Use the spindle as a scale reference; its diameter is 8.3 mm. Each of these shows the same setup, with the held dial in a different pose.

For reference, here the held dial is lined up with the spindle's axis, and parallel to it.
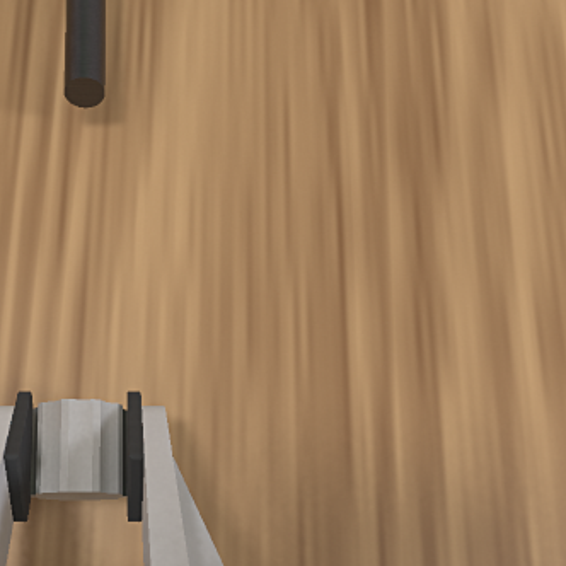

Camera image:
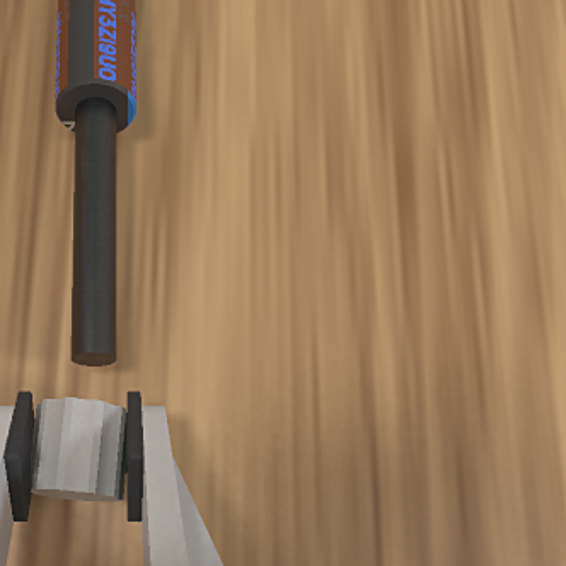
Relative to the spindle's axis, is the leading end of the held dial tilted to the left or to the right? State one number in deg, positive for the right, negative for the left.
+5
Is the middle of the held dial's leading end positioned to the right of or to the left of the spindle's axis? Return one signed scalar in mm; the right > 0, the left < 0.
-2
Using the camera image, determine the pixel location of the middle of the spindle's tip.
(93, 359)

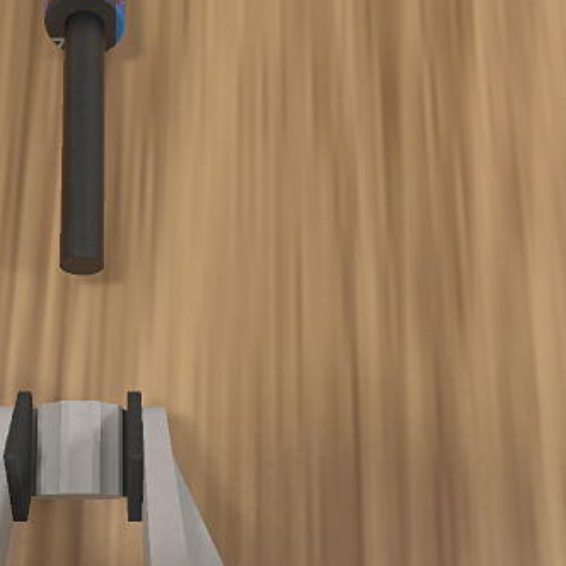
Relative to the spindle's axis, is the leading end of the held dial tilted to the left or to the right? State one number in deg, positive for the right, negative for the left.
0
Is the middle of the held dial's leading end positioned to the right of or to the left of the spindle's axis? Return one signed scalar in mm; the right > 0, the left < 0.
0
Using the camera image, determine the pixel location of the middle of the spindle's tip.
(81, 265)

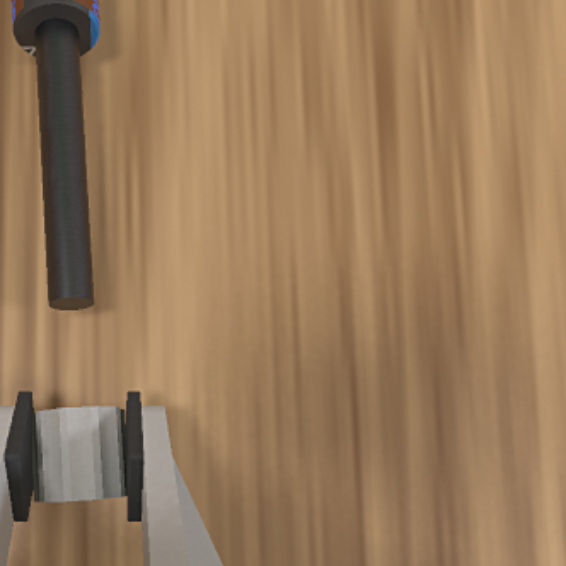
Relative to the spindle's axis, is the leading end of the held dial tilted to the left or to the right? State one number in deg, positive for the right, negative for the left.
0
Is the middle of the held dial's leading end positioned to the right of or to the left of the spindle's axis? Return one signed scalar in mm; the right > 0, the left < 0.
0
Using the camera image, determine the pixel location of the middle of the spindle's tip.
(71, 304)

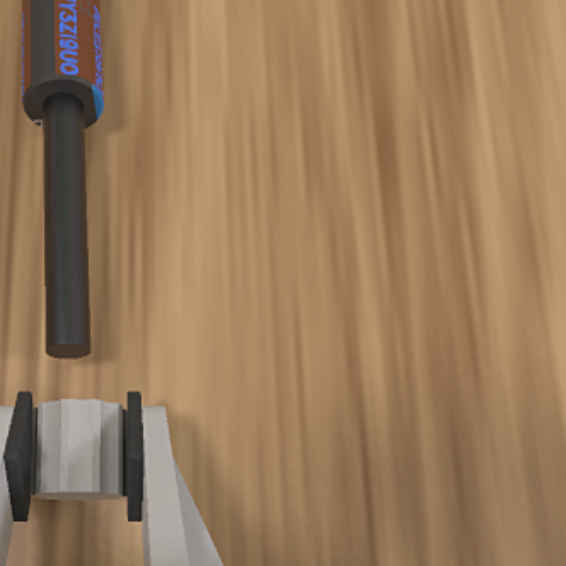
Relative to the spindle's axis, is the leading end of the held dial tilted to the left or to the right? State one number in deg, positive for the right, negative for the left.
+2
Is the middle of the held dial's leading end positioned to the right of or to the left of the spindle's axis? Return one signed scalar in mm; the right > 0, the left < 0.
+2
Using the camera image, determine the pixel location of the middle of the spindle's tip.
(68, 351)
